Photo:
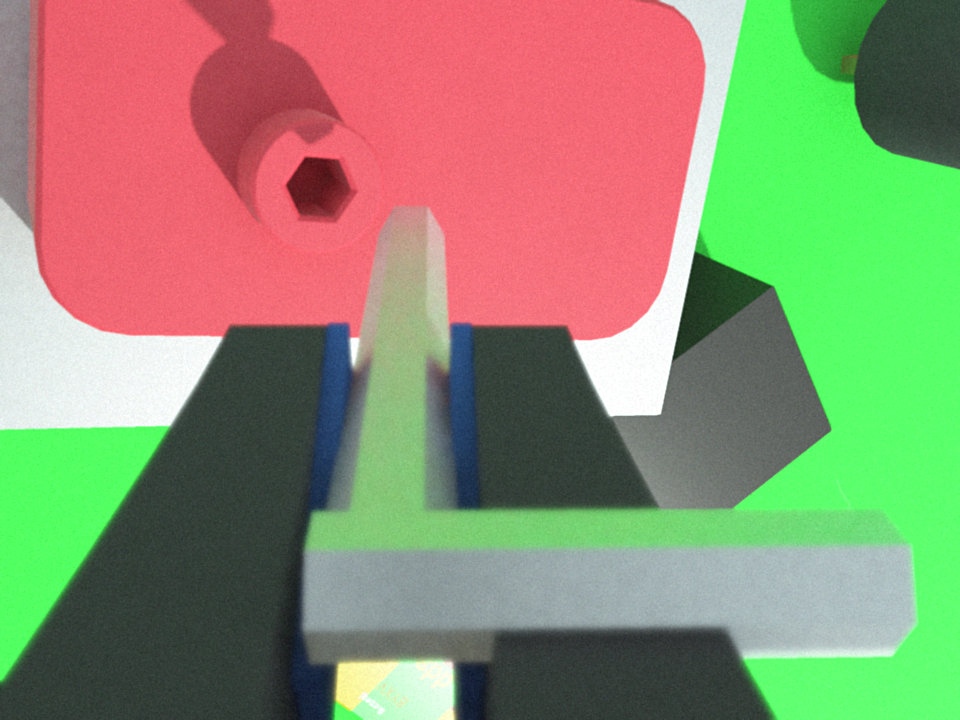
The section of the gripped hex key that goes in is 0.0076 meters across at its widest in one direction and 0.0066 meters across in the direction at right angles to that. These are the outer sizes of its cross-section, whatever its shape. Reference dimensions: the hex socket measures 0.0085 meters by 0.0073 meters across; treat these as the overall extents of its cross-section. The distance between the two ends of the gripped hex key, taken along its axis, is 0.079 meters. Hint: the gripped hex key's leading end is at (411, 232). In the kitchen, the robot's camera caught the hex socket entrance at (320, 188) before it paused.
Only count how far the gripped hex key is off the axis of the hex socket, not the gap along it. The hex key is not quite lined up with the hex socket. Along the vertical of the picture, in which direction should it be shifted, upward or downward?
Upward
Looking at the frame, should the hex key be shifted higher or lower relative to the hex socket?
Higher
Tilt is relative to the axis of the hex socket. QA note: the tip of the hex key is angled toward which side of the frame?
Right
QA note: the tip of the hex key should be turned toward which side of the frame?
Left
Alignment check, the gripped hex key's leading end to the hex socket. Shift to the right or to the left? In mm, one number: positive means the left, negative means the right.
7.5
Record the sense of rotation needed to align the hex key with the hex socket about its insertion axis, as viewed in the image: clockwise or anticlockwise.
clockwise
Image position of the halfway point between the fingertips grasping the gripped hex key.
(401, 366)
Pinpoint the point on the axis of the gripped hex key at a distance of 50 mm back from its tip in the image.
(399, 397)
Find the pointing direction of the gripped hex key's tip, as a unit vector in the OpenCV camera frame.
[-0.04, -0.35, 0.93]
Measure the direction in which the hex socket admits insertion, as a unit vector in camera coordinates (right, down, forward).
[-0.39, -0.34, 0.86]
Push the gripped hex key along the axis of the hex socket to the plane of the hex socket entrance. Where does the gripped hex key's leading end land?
(379, 210)
